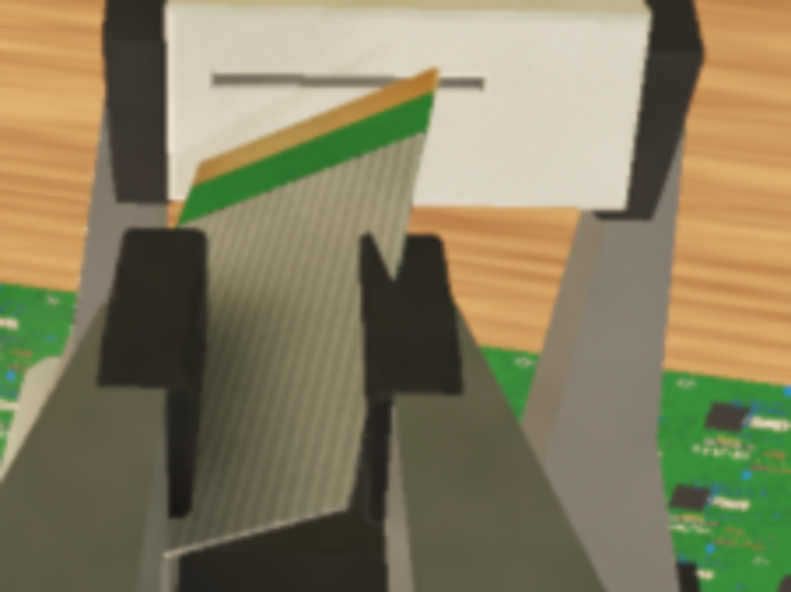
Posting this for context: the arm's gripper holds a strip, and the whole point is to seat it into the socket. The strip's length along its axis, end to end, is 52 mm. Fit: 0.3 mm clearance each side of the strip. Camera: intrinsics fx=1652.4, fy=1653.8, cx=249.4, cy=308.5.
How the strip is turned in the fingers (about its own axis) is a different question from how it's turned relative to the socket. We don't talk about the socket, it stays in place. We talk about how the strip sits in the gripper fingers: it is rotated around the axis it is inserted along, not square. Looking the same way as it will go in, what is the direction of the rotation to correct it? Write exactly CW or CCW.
CW

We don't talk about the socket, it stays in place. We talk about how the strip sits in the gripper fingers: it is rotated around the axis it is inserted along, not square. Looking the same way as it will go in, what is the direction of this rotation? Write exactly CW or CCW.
CCW

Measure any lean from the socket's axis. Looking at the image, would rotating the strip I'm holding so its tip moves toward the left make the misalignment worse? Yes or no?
No

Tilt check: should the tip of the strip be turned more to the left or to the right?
left

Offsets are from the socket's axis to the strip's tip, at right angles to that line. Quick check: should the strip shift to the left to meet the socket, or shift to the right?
It should shift to the right.

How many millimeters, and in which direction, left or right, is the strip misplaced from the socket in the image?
3.2 mm, left

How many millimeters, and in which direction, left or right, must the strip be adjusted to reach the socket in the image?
3.2 mm, right

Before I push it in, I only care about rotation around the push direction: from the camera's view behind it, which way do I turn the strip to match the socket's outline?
Clockwise

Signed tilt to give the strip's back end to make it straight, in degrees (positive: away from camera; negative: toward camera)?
-11°

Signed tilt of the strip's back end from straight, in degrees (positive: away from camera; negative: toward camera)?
+11°
